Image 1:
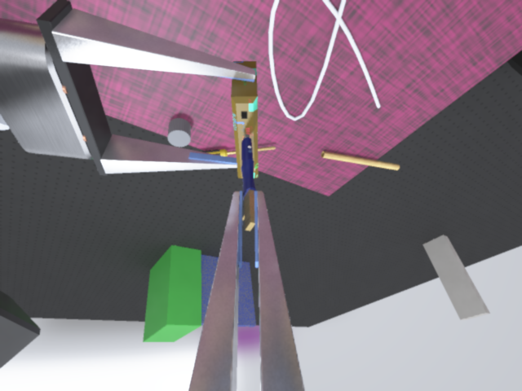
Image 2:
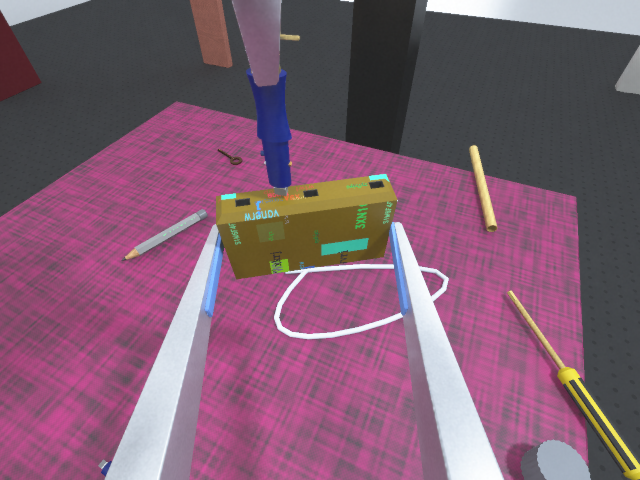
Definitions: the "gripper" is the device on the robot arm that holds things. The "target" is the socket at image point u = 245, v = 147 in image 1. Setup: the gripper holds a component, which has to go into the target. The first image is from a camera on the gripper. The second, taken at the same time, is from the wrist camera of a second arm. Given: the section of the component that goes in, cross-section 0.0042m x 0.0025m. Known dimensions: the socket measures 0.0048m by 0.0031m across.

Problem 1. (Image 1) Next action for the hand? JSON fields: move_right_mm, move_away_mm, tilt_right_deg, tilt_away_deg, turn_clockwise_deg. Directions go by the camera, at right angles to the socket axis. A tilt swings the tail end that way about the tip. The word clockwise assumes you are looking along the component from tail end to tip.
{"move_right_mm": -0.2, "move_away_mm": 10.2, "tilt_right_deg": -2, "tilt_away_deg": 0, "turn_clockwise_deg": -23}
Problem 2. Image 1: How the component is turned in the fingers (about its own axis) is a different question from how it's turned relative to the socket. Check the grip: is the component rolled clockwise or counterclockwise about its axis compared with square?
Clockwise
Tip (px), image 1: (246, 136)
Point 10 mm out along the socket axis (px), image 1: (245, 159)
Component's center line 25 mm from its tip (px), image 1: (247, 168)
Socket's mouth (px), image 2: (310, 193)
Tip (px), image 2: (281, 192)
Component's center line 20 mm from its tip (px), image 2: (275, 144)
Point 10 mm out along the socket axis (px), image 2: (310, 171)
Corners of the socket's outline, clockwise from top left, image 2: (303, 191), (316, 189), (318, 195), (304, 197)
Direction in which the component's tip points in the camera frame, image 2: [0.02, 0.62, 0.78]
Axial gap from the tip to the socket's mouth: 1.5 mm
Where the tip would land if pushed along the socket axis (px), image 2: (281, 196)
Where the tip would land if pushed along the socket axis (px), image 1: (246, 134)
